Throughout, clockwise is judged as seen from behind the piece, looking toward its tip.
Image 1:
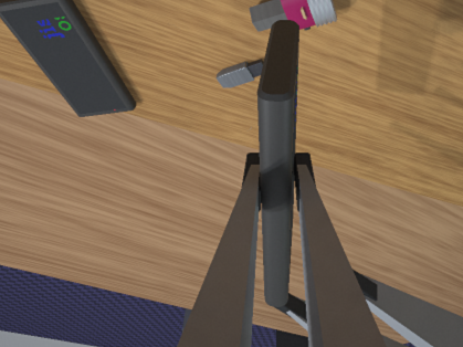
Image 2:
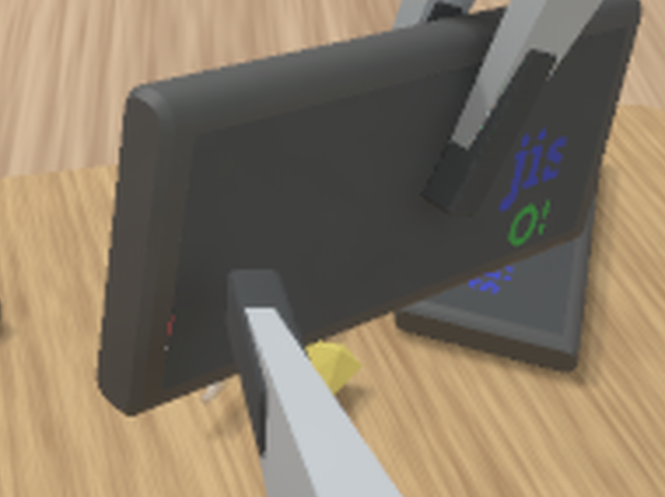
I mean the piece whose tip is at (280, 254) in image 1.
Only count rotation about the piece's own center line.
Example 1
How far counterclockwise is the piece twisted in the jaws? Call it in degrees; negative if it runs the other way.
-4.8
